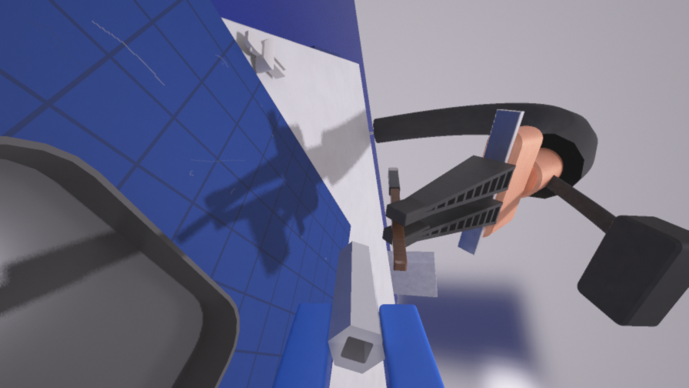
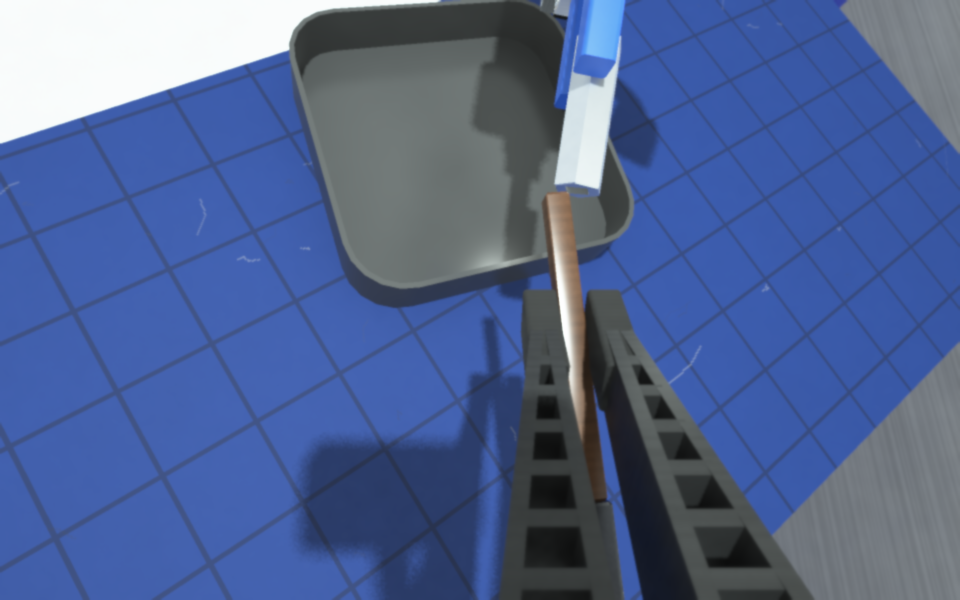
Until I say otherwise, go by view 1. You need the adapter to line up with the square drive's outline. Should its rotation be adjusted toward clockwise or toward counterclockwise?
It should be adjusted toward counterclockwise.

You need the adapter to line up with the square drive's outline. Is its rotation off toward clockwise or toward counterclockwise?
It's off toward clockwise.

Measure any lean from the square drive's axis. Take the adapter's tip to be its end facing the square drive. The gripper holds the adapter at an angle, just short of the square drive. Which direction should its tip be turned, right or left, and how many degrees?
Right, 6.3 degrees

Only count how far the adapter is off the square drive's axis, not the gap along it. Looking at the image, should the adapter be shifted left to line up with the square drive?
No

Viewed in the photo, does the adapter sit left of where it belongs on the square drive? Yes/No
Yes

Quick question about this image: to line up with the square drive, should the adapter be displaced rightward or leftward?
It should be displaced rightward.

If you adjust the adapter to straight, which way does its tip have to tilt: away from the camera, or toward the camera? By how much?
Toward the camera, 14.0 degrees

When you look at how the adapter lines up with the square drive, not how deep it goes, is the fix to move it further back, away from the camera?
Yes

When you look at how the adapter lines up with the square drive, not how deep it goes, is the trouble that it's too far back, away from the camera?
No
